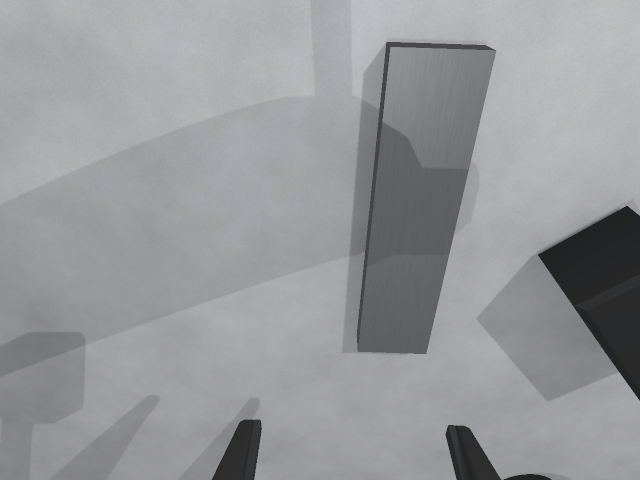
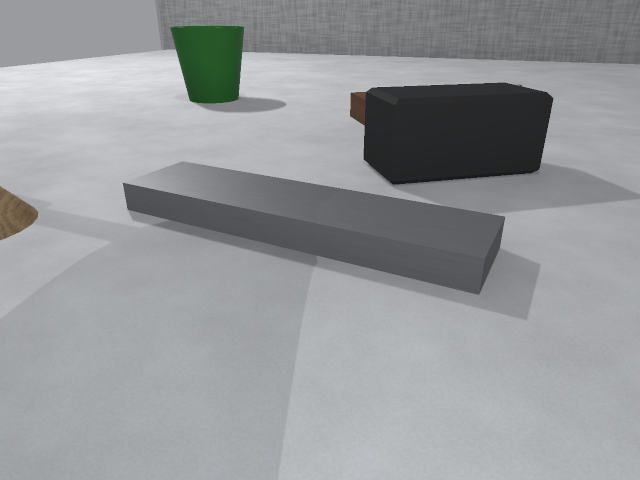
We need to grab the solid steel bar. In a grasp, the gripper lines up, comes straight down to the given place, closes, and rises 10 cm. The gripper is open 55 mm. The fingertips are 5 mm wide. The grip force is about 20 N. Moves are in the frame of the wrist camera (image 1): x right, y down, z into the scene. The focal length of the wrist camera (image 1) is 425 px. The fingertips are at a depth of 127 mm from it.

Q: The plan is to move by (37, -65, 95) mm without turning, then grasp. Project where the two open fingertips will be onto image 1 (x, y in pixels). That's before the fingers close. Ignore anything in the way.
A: (356, 219) and (462, 222)

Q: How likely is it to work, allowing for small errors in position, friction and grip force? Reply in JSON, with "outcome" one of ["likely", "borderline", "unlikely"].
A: {"outcome": "likely"}

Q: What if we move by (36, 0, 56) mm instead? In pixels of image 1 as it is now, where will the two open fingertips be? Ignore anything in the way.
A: (362, 367) and (490, 370)

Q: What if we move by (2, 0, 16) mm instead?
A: (274, 402) and (437, 407)
